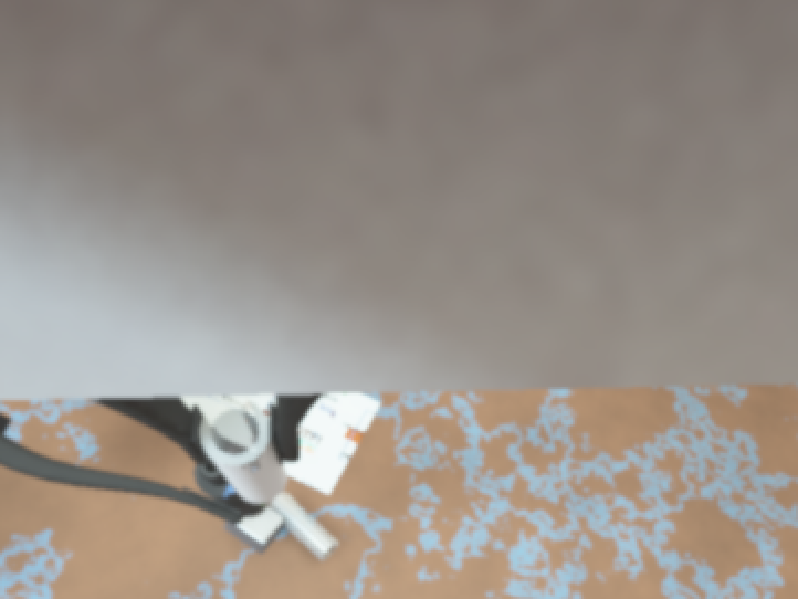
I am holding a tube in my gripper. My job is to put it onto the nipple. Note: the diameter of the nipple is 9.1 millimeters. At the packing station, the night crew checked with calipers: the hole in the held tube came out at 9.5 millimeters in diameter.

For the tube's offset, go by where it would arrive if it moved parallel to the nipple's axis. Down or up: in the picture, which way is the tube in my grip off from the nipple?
down
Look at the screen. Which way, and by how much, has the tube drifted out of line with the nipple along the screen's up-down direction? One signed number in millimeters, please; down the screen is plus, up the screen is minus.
+8 mm
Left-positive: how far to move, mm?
19 mm
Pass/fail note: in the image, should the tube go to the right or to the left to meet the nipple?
To the left
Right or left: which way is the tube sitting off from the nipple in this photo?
right
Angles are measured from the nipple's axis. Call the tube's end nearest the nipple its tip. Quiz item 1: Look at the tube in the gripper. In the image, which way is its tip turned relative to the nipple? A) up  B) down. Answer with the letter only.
B
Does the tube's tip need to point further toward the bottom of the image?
No
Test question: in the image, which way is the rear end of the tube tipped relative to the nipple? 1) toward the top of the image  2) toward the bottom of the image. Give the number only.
1
